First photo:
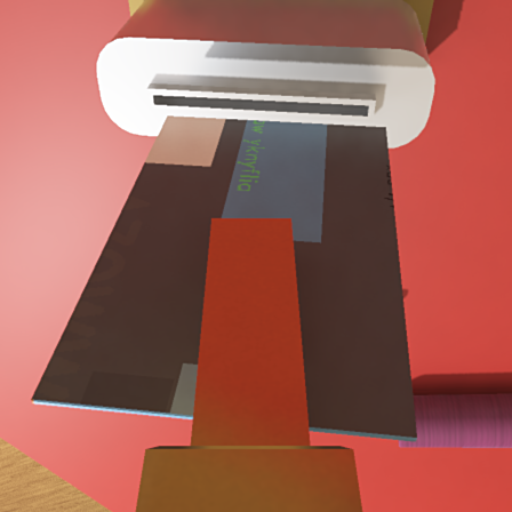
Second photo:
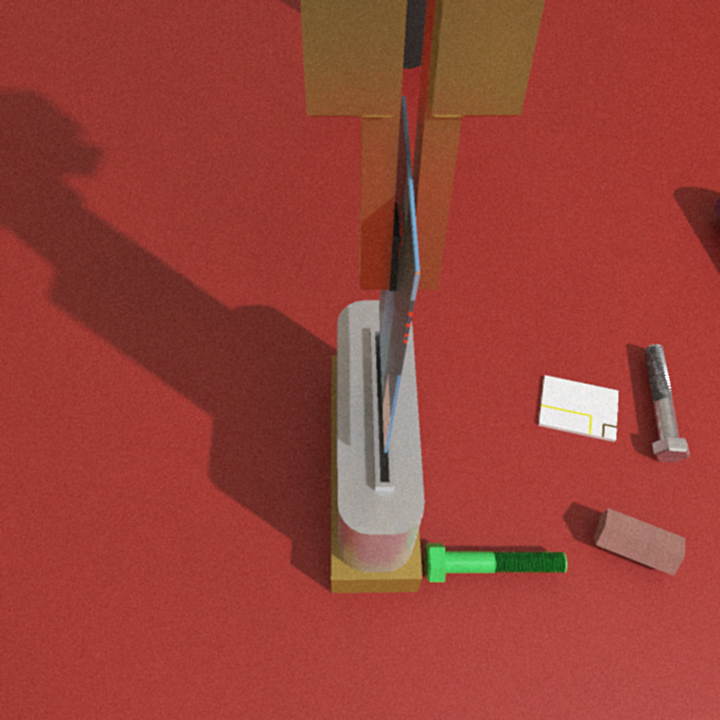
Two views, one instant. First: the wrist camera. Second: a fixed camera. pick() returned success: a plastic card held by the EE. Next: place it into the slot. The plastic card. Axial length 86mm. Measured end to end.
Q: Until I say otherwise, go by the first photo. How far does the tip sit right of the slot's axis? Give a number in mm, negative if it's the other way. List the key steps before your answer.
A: Tip at [274, 122], slot at [258, 105]
Gap along the axis ≈ 8.9 mm
Pushed straight in, it lands at [277, 106]
Its miss has a component of 18.8 px right
Scale that way ≈ 3.88 px/mm
Offset = 18.8 / 3.88 = 4.8 mm
Final answer: 4.8
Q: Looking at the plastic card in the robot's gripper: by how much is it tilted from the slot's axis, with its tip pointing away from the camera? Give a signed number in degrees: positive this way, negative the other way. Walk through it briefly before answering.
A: If it were straight, the plastic card would be seen about 27° from end-on
It's seen about 28° from end-on
Its back end leans 28 - 27 = 1° farther from the camera, so its tip points closer to the camera
Final answer: -1
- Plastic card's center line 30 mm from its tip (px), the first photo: [261, 191]
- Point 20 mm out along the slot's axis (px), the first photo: [249, 143]
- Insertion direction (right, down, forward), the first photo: [0.12, -0.66, 0.74]
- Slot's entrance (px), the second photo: [381, 402]
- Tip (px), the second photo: [382, 375]
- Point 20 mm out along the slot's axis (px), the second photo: [385, 370]
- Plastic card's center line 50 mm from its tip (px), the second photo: [396, 278]
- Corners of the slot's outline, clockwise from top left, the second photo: [374, 331], [383, 331], [389, 482], [380, 482]
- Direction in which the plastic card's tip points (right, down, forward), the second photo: [-0.04, 0.53, 0.85]
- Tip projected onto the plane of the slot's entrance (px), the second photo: [381, 389]
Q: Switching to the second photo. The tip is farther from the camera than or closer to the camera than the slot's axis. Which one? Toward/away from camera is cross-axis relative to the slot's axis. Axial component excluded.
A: Farther
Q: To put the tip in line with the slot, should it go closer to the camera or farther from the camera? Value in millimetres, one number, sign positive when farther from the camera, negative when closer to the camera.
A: -4.9
